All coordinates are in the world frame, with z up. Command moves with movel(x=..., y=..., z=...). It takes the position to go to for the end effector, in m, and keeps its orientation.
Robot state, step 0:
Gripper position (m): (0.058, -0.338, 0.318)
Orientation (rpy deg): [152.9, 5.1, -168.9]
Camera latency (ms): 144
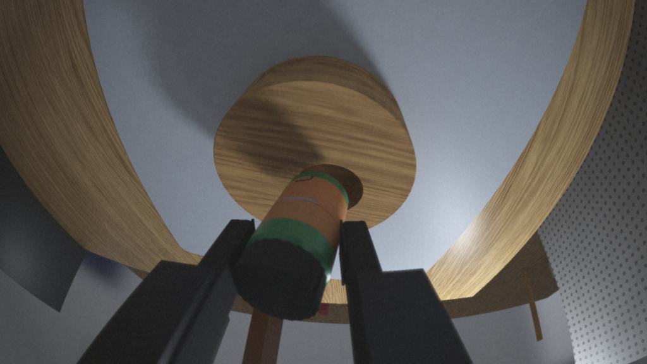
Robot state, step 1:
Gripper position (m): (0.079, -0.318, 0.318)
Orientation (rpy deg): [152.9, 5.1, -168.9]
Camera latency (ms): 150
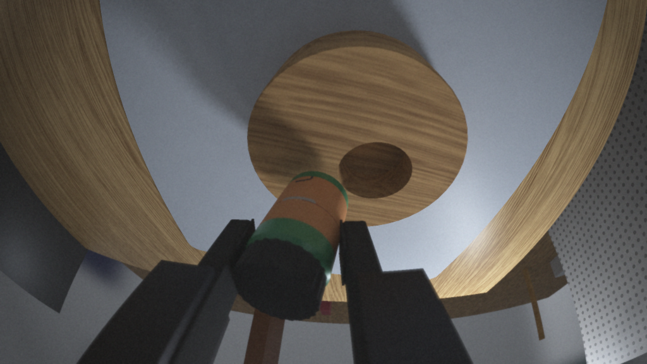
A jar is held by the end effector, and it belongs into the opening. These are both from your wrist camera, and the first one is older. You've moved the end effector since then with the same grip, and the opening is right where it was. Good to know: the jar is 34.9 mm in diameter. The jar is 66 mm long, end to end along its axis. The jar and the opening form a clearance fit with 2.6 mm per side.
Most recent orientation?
[152.9, 5.1, -168.9]

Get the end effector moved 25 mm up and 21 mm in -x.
movel(x=0.058, y=-0.318, z=0.343)
